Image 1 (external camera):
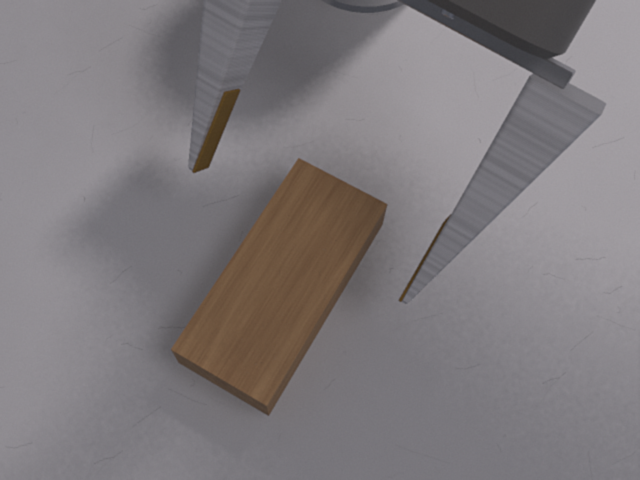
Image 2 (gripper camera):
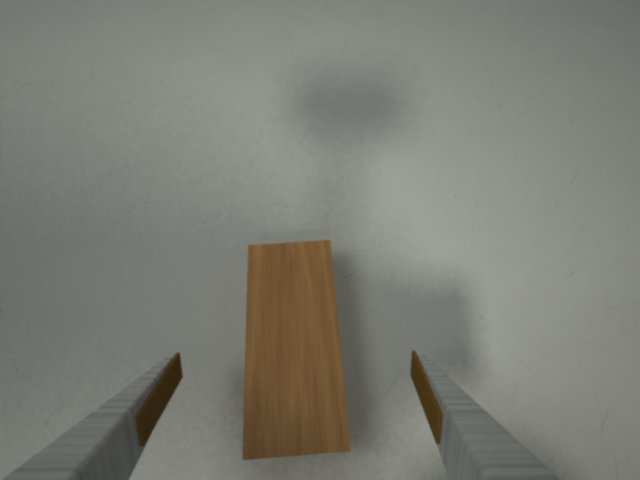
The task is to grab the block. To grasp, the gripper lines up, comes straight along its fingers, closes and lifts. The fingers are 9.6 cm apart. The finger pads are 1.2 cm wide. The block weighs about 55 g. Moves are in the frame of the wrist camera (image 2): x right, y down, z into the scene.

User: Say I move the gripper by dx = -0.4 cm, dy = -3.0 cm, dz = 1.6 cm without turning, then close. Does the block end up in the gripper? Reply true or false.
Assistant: false
